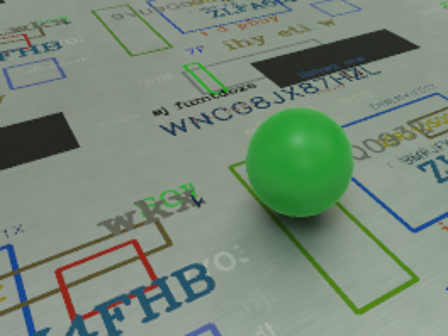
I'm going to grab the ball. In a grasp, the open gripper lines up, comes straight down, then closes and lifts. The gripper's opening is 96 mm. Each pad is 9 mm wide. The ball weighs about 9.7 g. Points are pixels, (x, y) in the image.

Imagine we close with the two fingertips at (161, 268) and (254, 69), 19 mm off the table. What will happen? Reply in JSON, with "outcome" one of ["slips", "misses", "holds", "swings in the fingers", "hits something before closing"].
{"outcome": "misses"}
